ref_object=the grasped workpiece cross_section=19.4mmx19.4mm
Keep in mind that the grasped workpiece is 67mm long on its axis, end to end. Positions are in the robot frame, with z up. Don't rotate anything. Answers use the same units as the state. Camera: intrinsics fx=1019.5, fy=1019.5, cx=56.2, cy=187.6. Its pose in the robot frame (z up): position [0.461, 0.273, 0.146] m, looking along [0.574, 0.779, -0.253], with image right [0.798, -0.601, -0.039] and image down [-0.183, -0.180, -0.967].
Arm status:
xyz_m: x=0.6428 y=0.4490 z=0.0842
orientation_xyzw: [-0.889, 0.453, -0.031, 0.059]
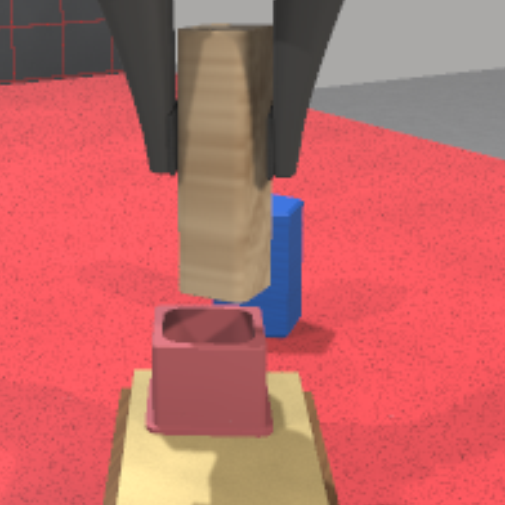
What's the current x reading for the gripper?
0.6428 m
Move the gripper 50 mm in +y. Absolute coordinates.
x=0.6428 y=0.4990 z=0.0842
